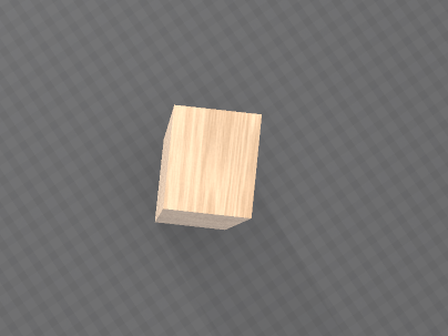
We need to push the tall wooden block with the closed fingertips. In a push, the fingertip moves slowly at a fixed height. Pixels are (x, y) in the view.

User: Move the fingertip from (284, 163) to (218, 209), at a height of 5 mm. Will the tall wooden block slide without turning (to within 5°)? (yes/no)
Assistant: no
